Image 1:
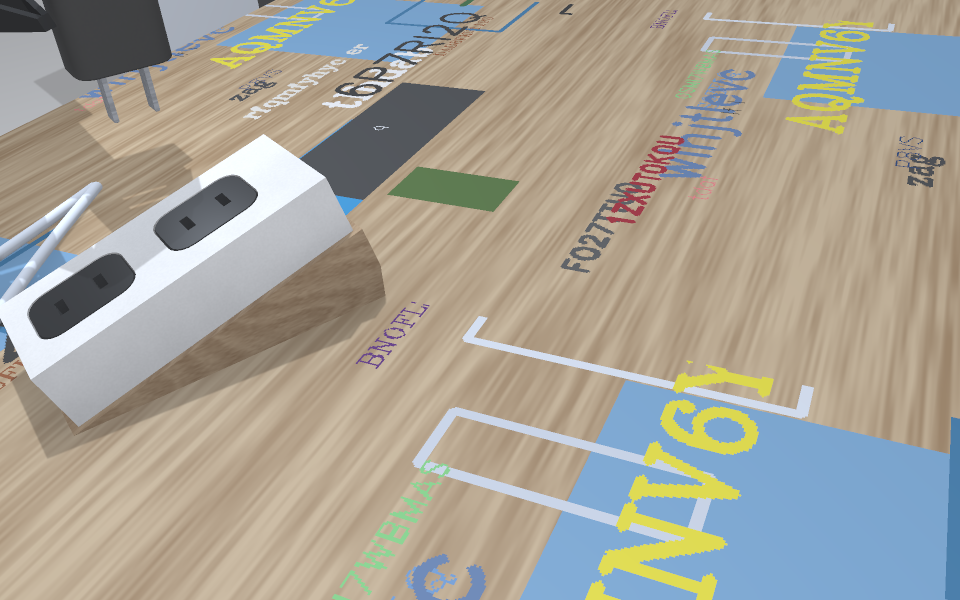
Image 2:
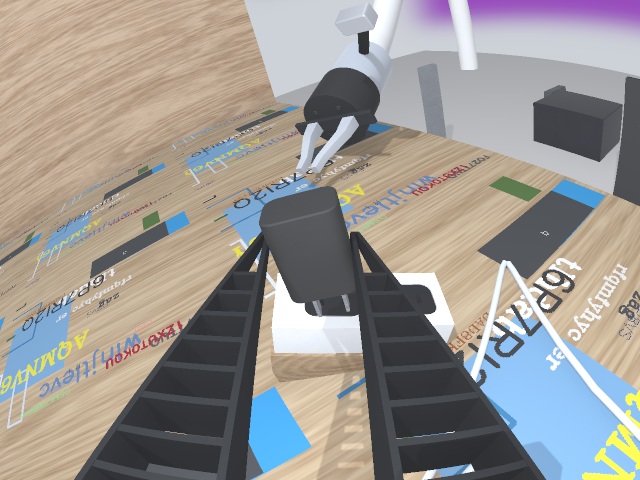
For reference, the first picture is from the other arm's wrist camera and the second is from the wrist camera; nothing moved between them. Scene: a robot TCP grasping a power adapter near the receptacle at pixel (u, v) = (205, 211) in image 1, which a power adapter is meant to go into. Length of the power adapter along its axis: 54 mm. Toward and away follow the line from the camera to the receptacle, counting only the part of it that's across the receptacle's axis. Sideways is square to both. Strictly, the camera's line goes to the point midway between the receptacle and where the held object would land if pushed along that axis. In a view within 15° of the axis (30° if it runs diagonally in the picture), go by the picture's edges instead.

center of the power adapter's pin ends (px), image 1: (134, 114)
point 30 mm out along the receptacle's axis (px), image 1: (151, 130)
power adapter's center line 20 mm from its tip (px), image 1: (115, 51)
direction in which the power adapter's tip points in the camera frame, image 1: [0.05, 0.81, 0.58]
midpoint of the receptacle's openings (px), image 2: (333, 299)
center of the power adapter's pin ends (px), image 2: (334, 309)
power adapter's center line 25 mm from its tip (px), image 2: (319, 267)
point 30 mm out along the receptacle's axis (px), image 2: (335, 256)
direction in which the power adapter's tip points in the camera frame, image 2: [0.26, 0.80, 0.54]
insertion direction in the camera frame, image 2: [-0.02, 0.82, 0.57]
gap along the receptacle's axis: 23.9 mm
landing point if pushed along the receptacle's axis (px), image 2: (331, 343)
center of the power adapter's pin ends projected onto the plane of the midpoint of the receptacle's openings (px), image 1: (175, 174)

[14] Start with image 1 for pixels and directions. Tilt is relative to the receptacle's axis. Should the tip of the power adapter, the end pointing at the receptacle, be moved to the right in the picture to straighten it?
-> Yes

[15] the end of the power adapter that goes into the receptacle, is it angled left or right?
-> left

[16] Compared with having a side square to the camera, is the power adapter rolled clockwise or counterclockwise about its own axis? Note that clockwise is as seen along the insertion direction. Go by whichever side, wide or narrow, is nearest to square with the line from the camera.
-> counterclockwise

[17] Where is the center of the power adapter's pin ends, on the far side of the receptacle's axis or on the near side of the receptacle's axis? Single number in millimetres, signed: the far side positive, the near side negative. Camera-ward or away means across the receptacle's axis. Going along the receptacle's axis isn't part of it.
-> 30.8

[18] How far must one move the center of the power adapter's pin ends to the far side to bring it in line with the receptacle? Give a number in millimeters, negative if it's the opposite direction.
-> -30.8

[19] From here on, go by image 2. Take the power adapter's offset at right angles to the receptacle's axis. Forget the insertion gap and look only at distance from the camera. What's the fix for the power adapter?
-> Move it away from the camera.

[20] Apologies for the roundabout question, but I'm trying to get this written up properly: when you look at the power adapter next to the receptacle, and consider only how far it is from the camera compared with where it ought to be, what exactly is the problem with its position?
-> It's too close to the camera
